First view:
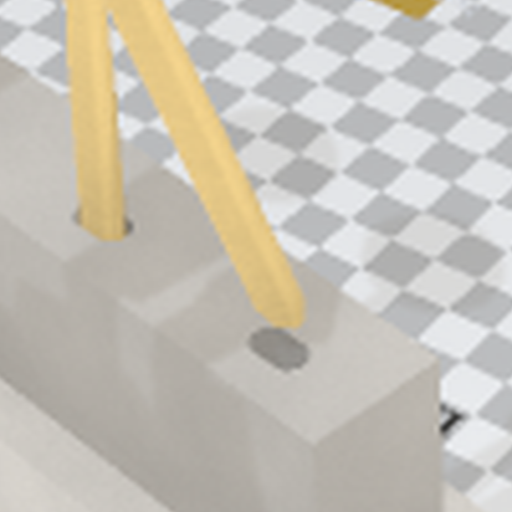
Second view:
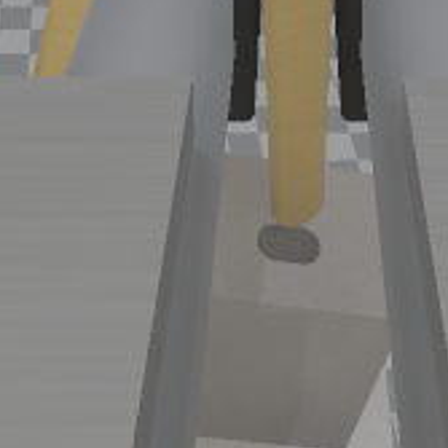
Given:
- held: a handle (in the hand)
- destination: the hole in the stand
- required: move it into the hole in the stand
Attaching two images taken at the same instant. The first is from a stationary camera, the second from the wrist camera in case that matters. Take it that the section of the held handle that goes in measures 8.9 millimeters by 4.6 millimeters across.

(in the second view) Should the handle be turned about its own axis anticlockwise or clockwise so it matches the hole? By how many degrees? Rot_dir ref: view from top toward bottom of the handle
clockwise, 18°
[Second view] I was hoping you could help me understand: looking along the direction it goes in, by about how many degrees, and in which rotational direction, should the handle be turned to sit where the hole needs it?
18° clockwise
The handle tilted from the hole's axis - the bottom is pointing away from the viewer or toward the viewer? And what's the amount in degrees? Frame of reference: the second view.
away, 17°
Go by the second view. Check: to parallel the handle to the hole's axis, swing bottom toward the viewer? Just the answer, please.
yes
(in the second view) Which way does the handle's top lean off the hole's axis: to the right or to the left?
left
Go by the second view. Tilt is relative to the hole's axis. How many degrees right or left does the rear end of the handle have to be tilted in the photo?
8° right.
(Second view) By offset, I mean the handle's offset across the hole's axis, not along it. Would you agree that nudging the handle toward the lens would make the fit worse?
No
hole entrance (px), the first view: (279, 348)
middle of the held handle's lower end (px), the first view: (288, 321)
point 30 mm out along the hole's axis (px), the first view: (272, 195)
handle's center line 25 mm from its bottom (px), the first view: (229, 199)
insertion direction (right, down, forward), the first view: [0.03, 0.84, 0.54]
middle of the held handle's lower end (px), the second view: (297, 216)
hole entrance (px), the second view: (288, 243)
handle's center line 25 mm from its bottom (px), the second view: (297, 141)
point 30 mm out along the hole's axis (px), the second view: (333, 118)
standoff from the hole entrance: 4.6 mm
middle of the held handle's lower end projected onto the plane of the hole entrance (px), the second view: (291, 234)
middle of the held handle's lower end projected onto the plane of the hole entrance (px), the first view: (289, 344)
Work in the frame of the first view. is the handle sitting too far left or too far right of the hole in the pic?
too far right
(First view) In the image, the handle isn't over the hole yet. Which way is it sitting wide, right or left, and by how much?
Right, 1.6 mm
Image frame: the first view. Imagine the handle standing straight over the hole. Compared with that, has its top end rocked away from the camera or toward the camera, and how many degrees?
Away from the camera, 2 degrees.
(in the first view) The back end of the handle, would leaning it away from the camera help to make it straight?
No
